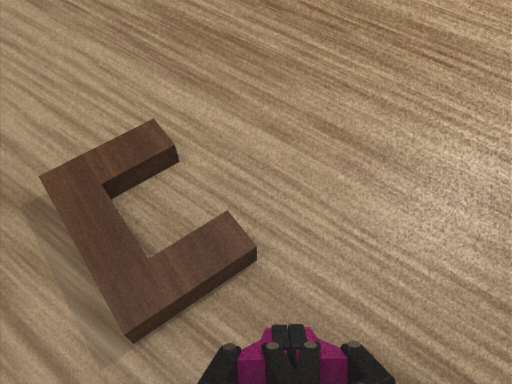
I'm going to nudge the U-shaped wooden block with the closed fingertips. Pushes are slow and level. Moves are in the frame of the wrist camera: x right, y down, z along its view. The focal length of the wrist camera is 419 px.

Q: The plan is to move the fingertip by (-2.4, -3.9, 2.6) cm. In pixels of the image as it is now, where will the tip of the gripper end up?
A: (231, 239)

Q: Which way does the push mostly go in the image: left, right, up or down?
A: up

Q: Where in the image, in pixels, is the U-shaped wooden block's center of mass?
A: (134, 223)

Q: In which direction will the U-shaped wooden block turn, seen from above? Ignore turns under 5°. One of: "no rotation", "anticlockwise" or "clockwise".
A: anticlockwise

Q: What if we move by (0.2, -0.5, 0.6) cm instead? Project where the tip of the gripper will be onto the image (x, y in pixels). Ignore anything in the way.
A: (292, 328)
